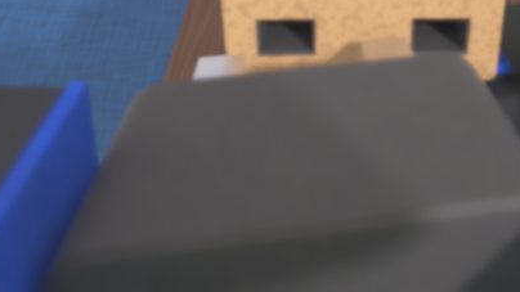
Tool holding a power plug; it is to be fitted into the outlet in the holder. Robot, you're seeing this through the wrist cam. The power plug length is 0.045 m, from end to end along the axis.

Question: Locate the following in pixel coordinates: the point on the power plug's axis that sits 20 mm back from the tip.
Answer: [310, 133]
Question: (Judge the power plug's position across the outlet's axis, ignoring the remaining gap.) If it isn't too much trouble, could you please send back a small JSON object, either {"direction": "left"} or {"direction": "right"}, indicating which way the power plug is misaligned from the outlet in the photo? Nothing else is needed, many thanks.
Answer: {"direction": "left"}
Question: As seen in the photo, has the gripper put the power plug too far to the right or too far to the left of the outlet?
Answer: It has put it too far to the left.
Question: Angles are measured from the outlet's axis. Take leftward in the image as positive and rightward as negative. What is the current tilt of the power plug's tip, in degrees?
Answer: 4.3°
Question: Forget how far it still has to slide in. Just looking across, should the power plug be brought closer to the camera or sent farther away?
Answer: closer
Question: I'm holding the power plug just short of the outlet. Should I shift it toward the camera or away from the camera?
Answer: I should shift it toward the camera.
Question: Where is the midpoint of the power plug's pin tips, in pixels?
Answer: [304, 59]
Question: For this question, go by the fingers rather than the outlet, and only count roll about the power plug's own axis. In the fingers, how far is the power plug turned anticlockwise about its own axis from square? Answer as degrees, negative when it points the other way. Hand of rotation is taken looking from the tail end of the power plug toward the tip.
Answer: 6.5
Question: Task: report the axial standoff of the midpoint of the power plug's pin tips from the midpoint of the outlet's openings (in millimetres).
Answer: 3
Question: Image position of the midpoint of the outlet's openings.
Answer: [363, 37]
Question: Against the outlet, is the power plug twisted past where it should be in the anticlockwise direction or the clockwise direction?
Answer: anticlockwise
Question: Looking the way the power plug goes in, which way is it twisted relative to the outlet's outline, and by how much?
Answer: Counterclockwise, 3.8°
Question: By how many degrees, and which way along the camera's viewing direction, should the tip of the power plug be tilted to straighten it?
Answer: 8.8° toward the camera
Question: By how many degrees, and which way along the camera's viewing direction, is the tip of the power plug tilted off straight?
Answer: 8.8° away from the camera
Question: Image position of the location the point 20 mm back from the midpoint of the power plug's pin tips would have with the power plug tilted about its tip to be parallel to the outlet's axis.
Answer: [296, 157]
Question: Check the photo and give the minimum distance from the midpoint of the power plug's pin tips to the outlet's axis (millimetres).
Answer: 8
